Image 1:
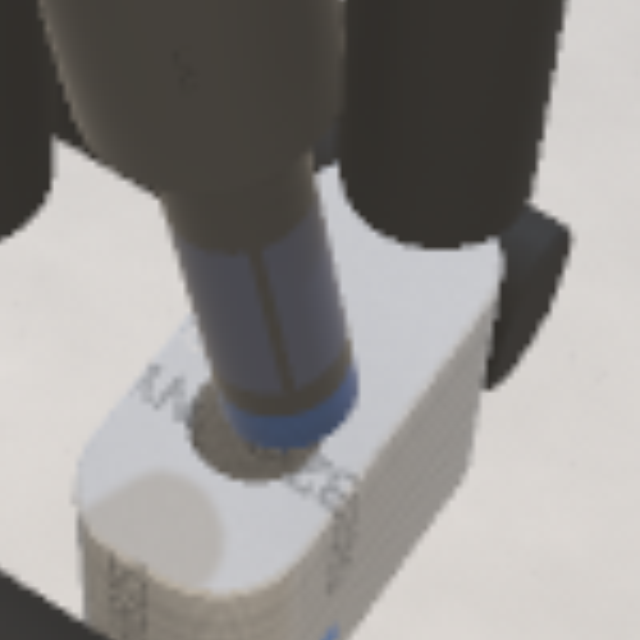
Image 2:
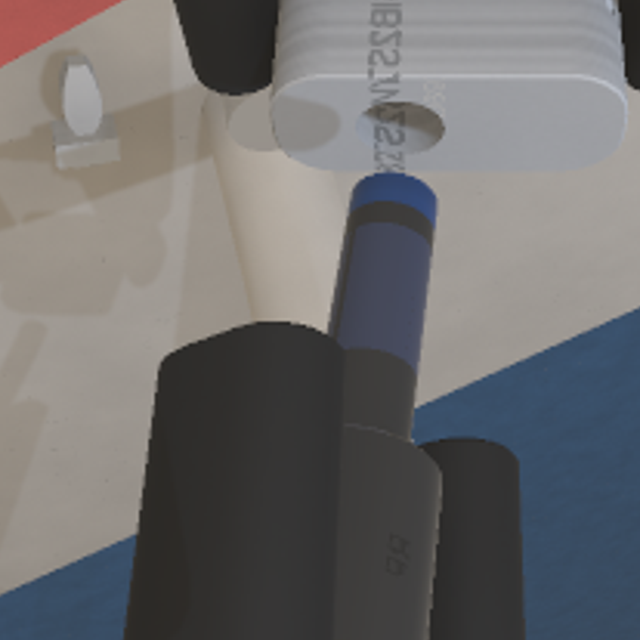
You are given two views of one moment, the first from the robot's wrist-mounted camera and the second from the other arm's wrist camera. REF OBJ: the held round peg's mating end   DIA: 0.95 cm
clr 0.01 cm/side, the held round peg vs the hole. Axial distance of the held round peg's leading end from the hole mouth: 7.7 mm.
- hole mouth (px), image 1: (256, 422)
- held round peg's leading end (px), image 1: (289, 389)
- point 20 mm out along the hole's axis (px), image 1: (261, 261)
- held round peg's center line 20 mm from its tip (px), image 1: (245, 216)
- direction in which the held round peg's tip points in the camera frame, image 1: [0.17, 0.51, 0.84]
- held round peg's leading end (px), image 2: (394, 202)
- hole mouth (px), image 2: (400, 128)
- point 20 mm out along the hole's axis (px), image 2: (396, 287)
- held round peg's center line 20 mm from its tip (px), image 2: (372, 353)
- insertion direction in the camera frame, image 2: [0.00, -0.83, 0.56]
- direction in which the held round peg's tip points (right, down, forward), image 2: [0.08, -0.74, 0.66]
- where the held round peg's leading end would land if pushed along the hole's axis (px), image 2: (395, 144)
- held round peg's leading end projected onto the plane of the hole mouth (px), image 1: (285, 447)

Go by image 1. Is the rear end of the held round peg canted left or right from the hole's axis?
left

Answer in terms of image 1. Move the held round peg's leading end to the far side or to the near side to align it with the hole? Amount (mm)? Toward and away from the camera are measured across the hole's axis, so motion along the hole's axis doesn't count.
1.9 mm to the far side

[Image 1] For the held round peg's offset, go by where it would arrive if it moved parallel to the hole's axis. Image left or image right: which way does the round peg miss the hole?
Image right

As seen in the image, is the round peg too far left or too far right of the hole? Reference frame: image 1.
Too far right
